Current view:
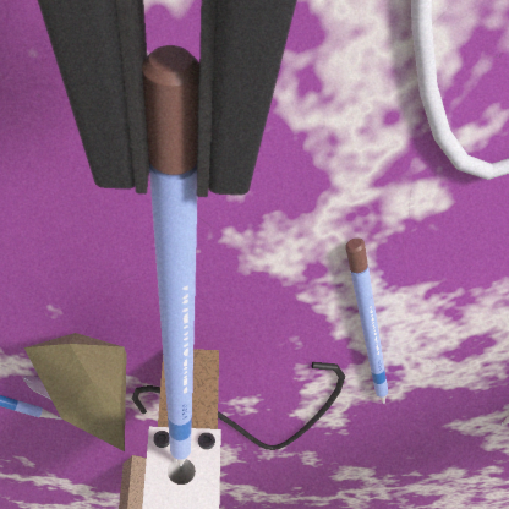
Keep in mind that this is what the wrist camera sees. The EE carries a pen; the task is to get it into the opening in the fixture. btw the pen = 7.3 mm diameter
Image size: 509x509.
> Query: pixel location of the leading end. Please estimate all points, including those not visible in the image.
(180, 465)
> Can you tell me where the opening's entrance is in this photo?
(181, 471)
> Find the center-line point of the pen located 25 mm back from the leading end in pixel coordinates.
(180, 439)
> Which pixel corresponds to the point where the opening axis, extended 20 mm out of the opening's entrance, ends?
(180, 451)
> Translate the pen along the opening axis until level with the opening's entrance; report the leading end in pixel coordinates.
(181, 466)
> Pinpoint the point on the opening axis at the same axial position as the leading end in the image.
(181, 470)
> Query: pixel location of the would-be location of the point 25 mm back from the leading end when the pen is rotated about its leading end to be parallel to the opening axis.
(180, 439)
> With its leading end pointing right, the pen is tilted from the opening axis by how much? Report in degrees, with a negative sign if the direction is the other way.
0
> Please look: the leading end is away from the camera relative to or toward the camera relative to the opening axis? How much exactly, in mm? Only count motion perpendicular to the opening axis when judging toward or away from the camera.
away, 2.0 mm
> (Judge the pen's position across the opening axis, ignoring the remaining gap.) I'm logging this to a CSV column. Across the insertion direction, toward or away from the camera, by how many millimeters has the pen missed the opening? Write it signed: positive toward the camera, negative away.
-2.0
